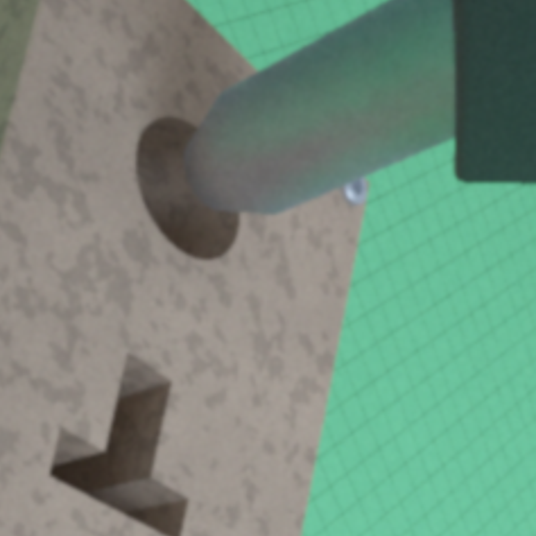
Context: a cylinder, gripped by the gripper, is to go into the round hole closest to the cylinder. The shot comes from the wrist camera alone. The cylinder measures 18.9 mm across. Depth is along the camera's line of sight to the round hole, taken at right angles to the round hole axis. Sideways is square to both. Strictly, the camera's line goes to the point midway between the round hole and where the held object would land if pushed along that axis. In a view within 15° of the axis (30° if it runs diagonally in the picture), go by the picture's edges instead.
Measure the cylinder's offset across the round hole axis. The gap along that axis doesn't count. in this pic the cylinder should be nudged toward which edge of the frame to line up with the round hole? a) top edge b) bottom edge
b
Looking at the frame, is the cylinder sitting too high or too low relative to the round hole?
Too high
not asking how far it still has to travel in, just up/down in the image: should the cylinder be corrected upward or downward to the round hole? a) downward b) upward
a
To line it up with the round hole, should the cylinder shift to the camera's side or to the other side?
the other side
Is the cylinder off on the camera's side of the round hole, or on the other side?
the camera's side
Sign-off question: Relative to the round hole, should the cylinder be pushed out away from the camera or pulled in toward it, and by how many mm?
Out away from the camera, 1.1 mm
